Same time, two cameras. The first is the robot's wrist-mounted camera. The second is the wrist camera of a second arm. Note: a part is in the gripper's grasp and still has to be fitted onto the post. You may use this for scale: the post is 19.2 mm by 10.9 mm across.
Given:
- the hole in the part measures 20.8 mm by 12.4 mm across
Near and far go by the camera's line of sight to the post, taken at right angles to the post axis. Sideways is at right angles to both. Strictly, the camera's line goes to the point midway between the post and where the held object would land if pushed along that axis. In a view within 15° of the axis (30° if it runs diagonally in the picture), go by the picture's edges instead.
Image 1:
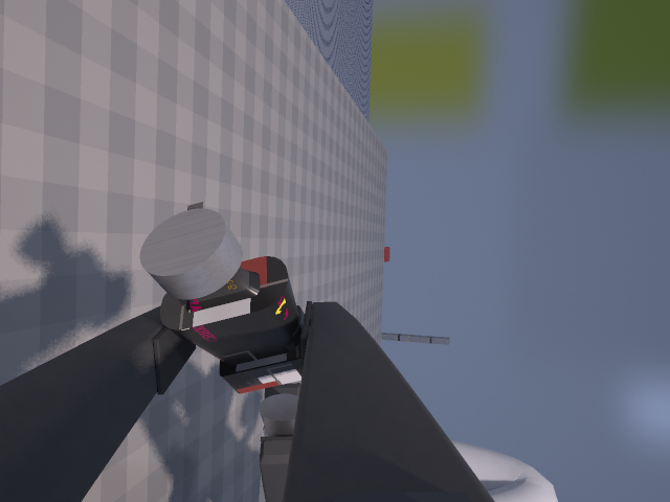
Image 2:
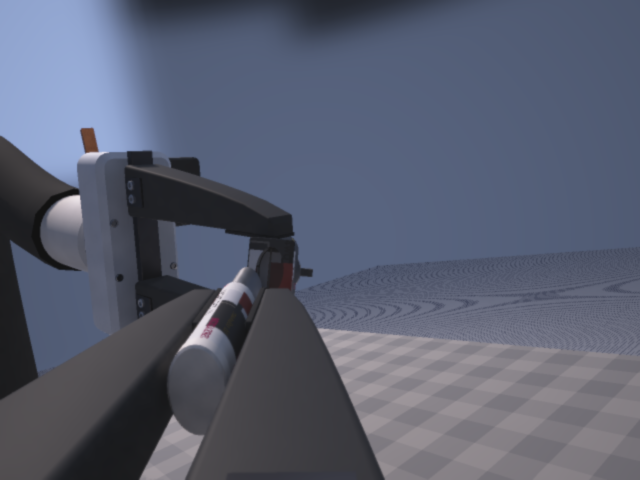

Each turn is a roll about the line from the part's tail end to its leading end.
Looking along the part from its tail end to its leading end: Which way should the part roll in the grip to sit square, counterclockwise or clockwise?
Clockwise
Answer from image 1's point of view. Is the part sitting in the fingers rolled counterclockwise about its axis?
Yes
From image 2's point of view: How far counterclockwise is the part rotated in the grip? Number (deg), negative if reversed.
-5
